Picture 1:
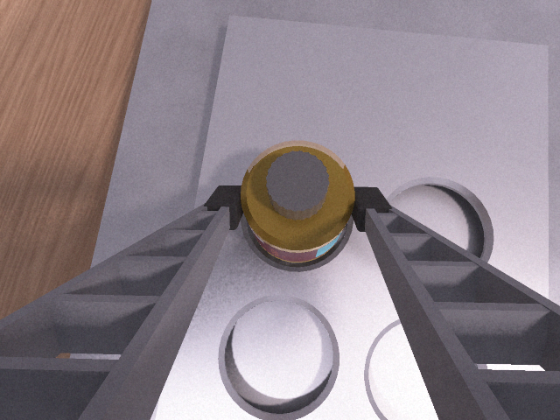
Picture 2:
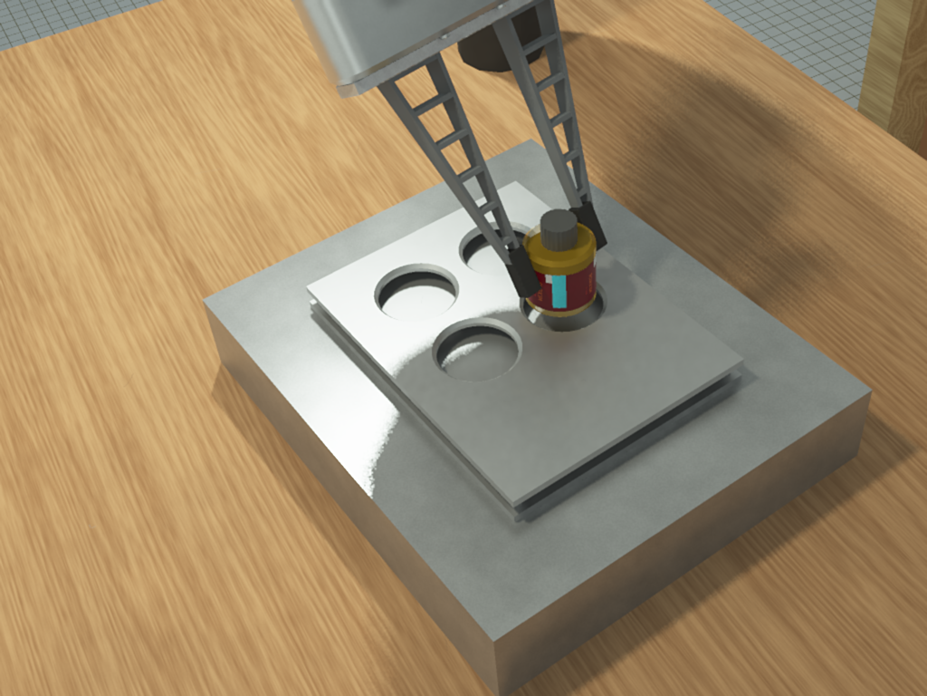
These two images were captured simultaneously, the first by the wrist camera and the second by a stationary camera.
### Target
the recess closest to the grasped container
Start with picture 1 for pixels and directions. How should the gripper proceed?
It's lined up and straight, so slide it straight in.
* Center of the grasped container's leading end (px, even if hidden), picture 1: (297, 217)
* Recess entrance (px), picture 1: (296, 215)
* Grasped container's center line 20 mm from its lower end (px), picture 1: (297, 204)
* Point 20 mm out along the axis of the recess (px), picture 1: (296, 202)
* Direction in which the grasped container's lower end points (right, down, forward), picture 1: [0.03, 0.23, 0.97]
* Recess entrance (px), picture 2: (563, 300)
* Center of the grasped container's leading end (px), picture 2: (560, 295)
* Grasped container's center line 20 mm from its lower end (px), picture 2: (559, 265)
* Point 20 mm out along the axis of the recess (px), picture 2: (562, 271)
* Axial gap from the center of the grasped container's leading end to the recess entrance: 2.9 mm
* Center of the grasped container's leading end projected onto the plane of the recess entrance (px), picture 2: (560, 299)
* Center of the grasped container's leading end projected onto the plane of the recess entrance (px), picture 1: (297, 218)
